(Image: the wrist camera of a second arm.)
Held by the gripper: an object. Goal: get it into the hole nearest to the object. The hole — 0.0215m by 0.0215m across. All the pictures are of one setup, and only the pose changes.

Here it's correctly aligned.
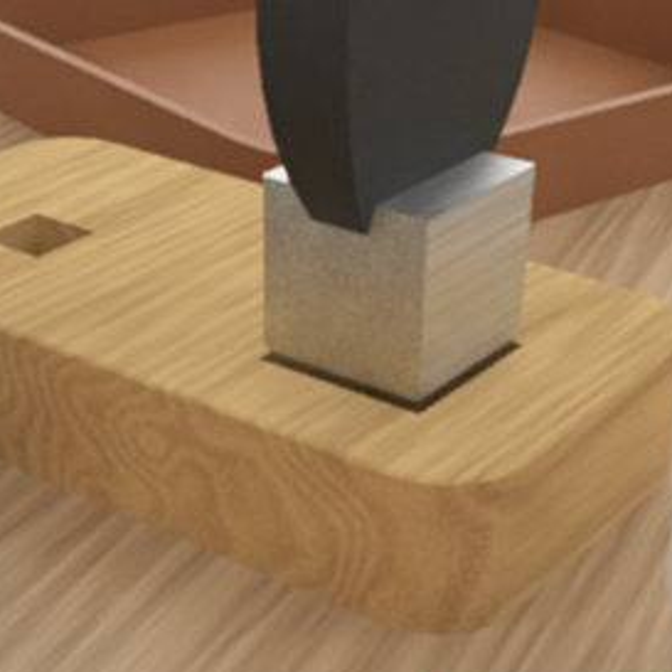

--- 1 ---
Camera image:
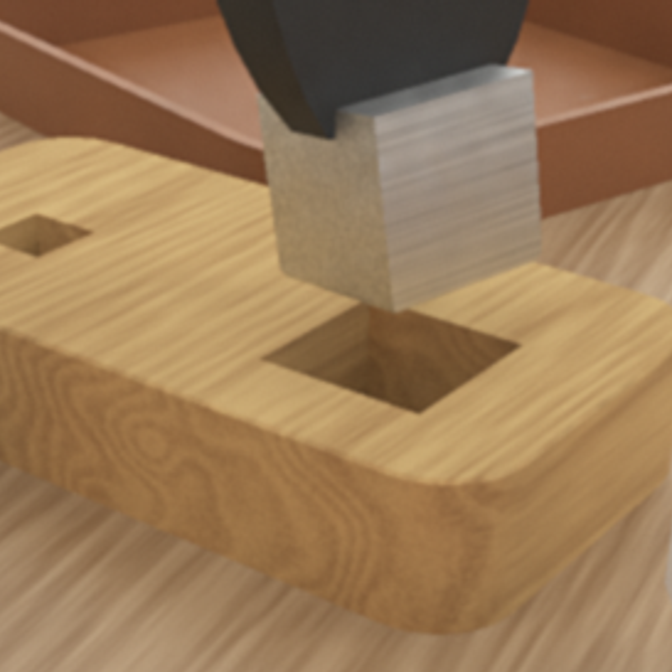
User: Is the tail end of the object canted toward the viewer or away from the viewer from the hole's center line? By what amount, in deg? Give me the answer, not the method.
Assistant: Away, 5 degrees

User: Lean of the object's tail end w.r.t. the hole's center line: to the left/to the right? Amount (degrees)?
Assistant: Left, 8 degrees

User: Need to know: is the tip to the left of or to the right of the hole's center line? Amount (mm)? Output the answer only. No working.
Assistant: Right, 1.5 mm

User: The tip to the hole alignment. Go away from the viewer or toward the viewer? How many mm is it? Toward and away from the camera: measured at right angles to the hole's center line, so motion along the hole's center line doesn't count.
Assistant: Toward, 2.1 mm
